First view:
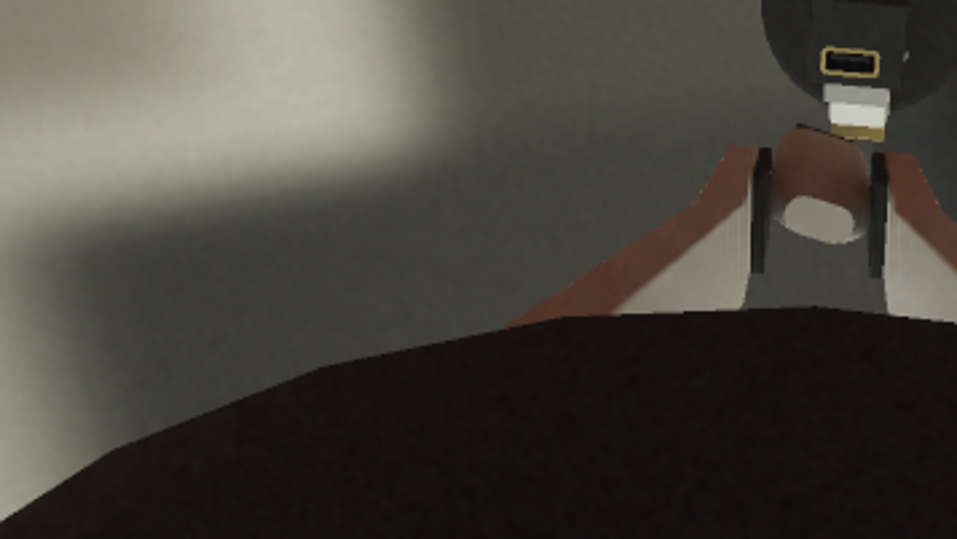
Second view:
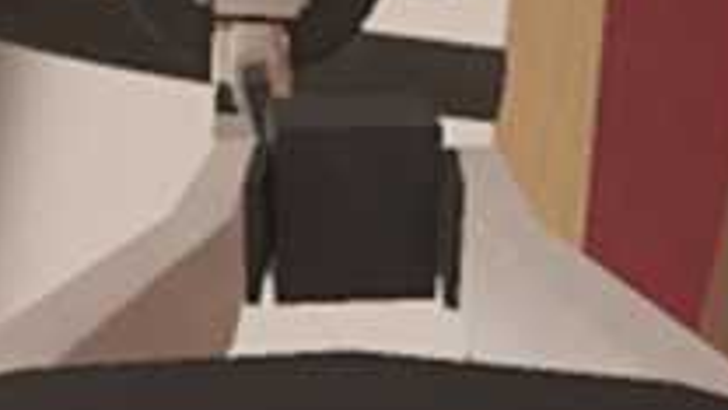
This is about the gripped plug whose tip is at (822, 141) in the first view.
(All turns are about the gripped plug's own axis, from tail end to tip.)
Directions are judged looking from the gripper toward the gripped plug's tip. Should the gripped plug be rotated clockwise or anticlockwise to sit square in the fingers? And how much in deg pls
Anticlockwise, 16 degrees
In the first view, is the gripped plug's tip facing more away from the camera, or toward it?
Away
